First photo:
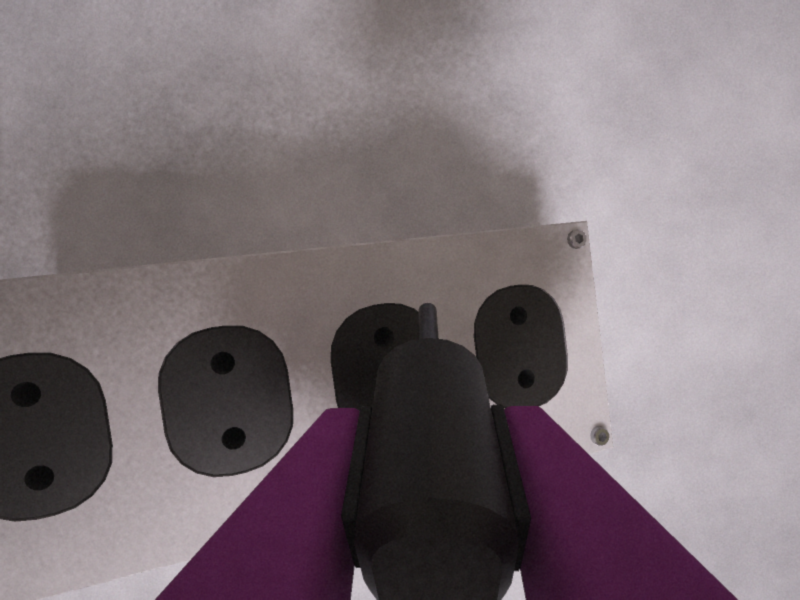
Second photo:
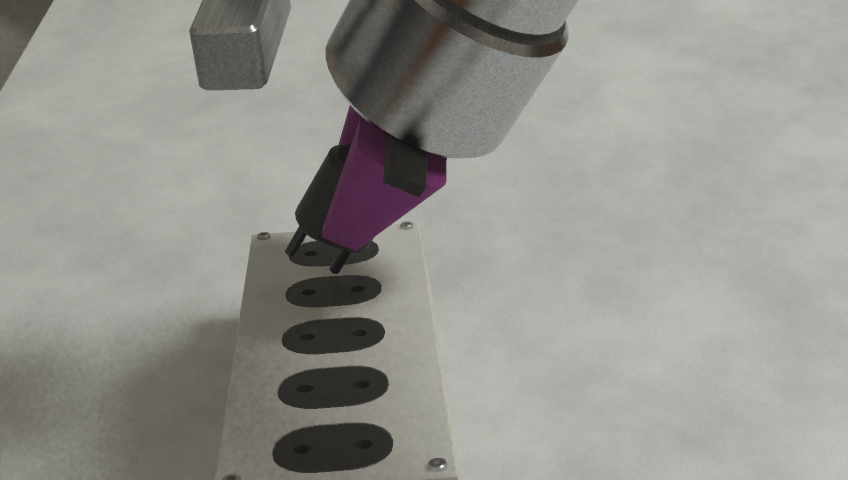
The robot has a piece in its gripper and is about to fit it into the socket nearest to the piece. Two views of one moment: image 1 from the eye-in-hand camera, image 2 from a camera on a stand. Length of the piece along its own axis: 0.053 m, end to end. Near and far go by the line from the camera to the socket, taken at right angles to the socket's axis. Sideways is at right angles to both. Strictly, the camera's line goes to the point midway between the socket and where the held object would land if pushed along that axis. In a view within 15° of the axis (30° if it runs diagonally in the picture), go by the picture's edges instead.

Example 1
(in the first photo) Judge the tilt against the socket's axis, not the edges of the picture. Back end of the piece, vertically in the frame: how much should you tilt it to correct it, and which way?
34°, up

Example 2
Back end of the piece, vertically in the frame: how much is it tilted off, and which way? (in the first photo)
34°, down

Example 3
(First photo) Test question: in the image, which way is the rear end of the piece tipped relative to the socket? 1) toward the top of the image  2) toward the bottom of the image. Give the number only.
2

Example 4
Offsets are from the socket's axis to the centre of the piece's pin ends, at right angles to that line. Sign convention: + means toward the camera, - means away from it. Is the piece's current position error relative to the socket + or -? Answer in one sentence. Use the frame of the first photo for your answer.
The error is -.

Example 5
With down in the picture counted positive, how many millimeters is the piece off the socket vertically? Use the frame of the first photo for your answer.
-12.4 mm
